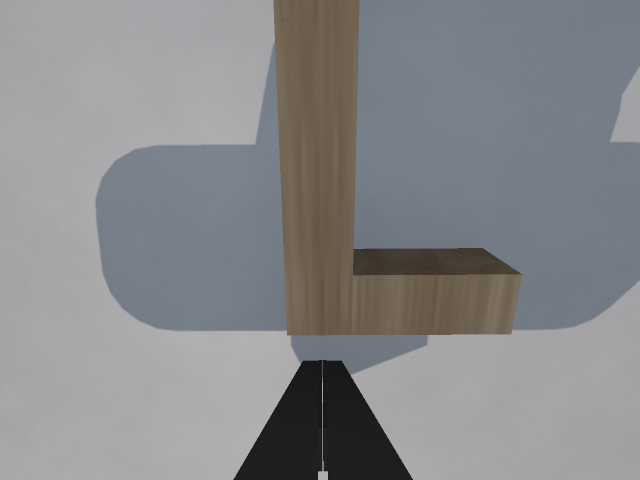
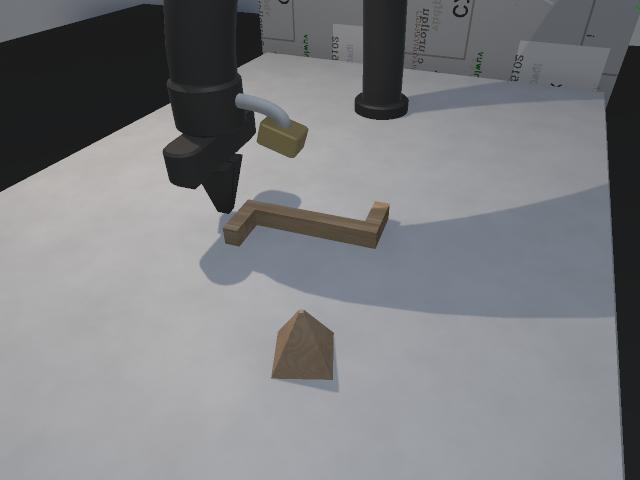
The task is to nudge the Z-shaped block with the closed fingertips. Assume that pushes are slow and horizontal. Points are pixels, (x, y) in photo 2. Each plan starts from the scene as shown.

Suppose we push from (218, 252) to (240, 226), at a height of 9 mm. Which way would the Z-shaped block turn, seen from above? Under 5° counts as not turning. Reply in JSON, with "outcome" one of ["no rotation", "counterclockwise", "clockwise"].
{"outcome": "clockwise"}

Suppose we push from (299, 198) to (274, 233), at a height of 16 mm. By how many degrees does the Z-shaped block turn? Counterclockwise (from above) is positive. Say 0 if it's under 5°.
29

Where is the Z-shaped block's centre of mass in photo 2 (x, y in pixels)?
(309, 223)

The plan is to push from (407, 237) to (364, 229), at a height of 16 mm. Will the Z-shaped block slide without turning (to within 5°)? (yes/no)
yes

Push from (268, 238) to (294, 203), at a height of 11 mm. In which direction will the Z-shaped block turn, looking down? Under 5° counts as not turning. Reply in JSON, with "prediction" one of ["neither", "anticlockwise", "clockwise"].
{"prediction": "clockwise"}

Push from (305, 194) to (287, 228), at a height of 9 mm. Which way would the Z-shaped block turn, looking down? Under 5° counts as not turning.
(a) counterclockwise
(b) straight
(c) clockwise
a

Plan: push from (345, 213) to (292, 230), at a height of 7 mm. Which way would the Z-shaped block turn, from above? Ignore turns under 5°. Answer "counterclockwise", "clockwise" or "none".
none

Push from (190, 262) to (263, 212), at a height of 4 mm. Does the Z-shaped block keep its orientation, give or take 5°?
No

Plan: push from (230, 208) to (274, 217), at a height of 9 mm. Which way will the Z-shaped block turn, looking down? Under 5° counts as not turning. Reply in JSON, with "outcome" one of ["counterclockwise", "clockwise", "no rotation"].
{"outcome": "no rotation"}

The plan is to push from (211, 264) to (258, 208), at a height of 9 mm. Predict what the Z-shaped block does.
It slides, and turns clockwise by about 30° (seen from above).

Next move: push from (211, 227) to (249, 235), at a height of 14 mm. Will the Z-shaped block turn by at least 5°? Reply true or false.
true

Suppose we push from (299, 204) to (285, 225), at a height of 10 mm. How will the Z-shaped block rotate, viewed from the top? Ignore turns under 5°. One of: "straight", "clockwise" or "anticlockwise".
anticlockwise

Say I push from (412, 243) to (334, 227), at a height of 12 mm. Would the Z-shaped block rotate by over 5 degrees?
No
